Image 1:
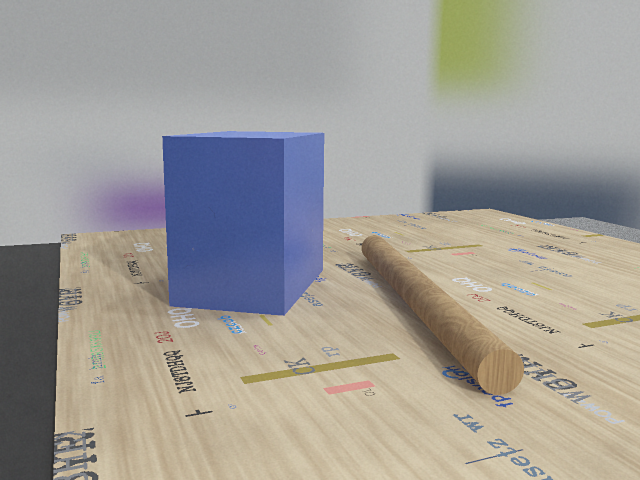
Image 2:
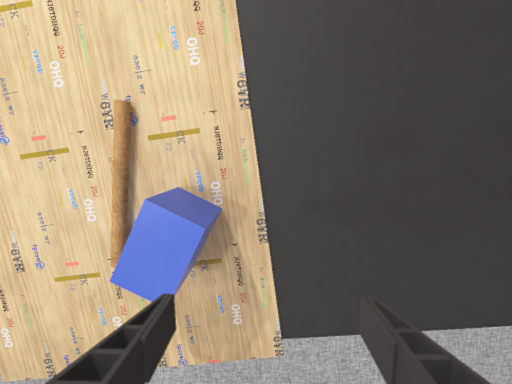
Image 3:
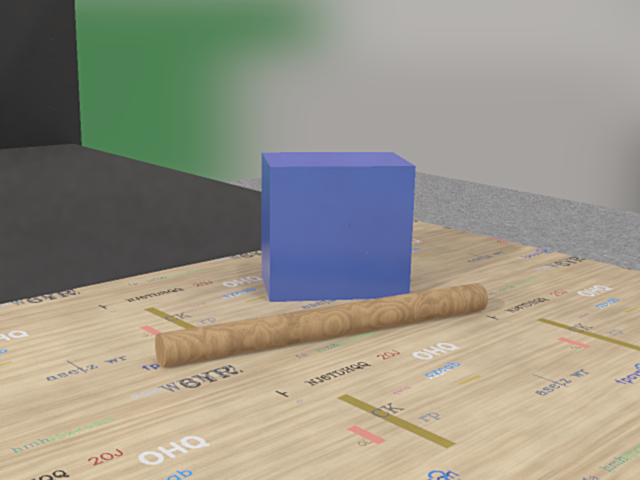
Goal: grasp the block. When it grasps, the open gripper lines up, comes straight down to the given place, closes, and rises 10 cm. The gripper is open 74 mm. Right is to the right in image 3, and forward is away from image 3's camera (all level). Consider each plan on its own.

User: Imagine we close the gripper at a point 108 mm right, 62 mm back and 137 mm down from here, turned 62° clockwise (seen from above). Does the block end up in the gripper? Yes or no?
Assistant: No

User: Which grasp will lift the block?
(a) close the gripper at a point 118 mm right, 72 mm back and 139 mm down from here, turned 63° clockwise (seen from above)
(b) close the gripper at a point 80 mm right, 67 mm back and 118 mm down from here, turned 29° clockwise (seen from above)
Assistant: (b)

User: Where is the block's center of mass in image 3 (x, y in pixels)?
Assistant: (334, 223)

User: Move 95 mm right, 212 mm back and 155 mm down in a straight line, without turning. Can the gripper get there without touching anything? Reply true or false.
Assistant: true

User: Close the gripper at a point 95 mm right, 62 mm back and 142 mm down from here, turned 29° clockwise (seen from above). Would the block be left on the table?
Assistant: No.

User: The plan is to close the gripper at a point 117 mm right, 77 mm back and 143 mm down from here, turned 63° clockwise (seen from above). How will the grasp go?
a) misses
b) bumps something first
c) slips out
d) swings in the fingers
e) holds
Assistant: c

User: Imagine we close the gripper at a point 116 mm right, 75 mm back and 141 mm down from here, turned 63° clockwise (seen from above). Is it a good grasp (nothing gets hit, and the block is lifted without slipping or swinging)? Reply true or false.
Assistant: false

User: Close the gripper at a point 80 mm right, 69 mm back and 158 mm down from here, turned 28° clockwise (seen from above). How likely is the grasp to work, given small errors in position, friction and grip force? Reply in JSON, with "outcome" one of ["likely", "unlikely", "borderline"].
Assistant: {"outcome": "likely"}

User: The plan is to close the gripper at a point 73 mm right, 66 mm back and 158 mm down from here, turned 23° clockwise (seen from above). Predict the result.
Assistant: It's held firmly, and lifts cleanly.
